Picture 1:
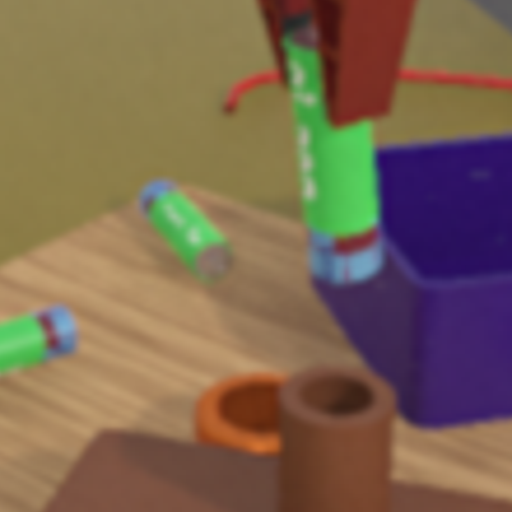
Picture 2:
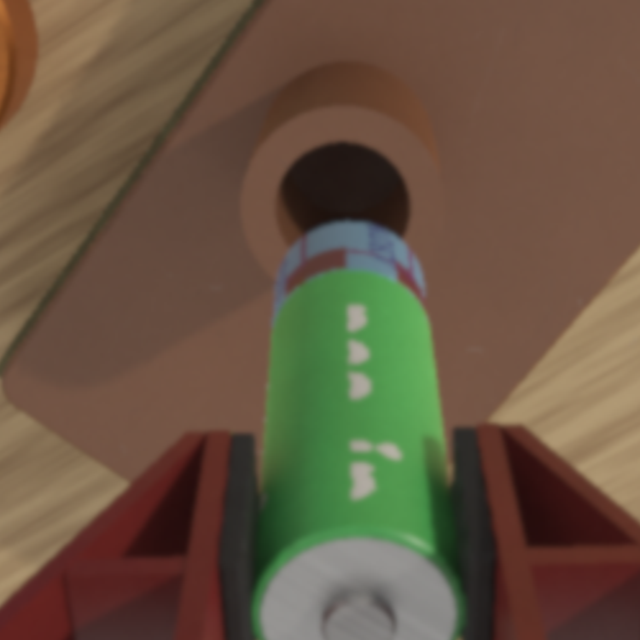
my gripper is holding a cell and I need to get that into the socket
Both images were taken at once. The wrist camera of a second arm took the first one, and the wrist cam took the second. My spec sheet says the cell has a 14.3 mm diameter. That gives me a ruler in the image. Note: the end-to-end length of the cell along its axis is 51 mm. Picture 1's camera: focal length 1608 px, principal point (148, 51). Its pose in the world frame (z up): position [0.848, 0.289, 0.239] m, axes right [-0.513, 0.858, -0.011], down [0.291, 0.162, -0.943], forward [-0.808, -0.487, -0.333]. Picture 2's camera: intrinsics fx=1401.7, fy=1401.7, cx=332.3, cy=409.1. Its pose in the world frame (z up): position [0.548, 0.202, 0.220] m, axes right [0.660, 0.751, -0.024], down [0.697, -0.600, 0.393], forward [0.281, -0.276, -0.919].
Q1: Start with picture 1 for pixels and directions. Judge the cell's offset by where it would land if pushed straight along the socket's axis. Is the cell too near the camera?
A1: Yes

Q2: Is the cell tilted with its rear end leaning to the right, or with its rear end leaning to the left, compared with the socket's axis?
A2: Left

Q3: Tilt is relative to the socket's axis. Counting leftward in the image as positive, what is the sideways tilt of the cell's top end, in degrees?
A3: 6°

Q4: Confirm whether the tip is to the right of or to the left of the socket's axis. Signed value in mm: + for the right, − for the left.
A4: 1

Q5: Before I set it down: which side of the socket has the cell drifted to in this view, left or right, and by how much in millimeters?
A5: Right, 1 millimeter

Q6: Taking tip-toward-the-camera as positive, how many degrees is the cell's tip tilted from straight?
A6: -5 degrees

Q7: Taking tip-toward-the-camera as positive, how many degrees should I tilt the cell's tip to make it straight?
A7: 5 degrees

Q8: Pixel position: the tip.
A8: (345, 263)

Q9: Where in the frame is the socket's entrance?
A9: (337, 395)

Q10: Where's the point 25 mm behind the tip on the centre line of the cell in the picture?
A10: (335, 153)

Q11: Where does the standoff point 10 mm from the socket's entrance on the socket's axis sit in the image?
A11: (338, 352)

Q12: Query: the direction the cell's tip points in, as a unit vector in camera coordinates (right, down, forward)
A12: [0.13, 0.91, 0.39]

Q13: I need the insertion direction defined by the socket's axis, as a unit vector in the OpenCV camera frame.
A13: [0.01, 0.94, 0.33]

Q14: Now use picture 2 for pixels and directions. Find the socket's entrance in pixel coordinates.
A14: (342, 208)

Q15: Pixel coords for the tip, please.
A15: (349, 288)

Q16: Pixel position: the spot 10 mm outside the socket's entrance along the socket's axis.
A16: (341, 232)

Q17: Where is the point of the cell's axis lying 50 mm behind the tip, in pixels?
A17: (358, 617)

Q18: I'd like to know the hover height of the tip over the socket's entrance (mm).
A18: 31 mm

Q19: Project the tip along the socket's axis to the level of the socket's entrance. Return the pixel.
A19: (353, 205)

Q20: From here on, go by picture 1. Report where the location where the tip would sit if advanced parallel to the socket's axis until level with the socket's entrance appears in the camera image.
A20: (341, 397)

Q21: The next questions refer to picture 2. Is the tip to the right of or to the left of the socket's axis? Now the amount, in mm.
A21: Right, 1 mm
